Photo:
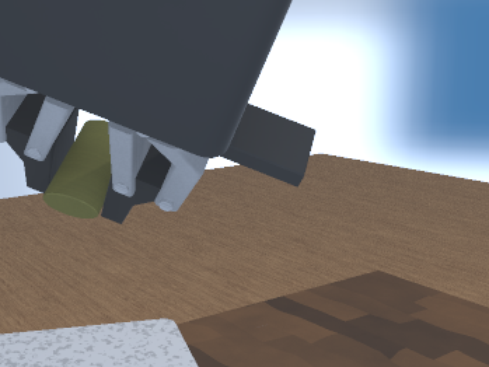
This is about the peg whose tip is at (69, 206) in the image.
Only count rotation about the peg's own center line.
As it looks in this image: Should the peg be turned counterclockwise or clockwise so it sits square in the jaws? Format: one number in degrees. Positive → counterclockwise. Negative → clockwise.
-9
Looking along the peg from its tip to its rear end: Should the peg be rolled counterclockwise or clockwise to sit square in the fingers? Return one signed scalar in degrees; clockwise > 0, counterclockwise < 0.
9
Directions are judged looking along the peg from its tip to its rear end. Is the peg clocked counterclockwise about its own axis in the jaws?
yes
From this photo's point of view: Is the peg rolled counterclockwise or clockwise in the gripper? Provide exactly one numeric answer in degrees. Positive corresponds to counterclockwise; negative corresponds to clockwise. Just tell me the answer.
9
